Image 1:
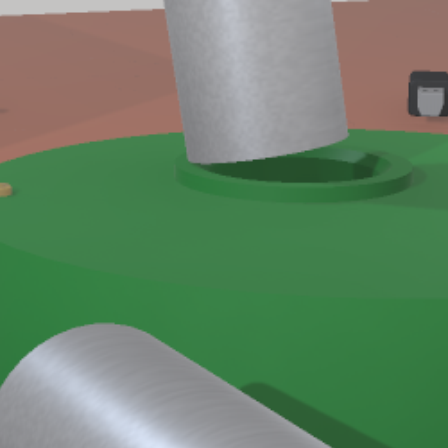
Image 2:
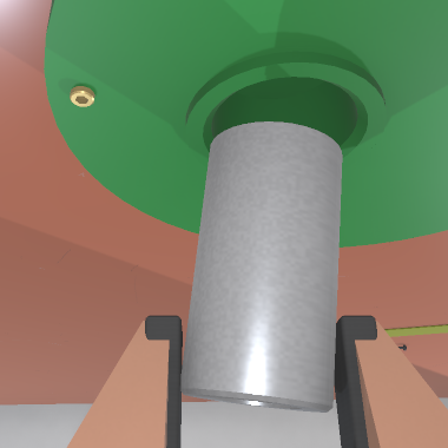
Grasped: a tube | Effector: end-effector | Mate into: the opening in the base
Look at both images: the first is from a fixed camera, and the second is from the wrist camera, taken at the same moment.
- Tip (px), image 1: (267, 147)
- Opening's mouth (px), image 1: (293, 162)
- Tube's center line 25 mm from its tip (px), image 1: (249, 16)
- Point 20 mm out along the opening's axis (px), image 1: (297, 58)
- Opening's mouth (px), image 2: (284, 133)
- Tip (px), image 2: (274, 155)
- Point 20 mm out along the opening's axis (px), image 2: (290, 208)
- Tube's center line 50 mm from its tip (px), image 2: (257, 370)
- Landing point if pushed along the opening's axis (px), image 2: (274, 145)
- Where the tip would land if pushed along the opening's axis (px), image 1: (267, 162)

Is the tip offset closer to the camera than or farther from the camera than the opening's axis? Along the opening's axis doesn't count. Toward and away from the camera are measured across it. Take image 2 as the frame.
Farther

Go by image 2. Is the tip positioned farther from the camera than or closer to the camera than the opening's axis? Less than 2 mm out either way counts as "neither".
Farther

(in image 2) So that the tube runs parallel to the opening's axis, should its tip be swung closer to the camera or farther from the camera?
Farther

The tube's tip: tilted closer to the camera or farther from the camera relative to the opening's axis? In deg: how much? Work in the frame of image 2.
Closer, 7 degrees

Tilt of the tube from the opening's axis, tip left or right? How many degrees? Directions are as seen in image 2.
Right, 8 degrees

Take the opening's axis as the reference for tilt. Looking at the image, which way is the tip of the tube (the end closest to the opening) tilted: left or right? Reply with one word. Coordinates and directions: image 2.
right

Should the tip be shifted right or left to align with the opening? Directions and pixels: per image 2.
Right

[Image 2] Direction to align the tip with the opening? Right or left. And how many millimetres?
Right, 2.5 mm

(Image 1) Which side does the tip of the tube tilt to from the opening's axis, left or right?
Right

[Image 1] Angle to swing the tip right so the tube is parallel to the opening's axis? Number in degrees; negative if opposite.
-10

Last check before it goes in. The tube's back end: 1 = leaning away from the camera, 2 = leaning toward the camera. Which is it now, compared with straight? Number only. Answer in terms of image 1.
1
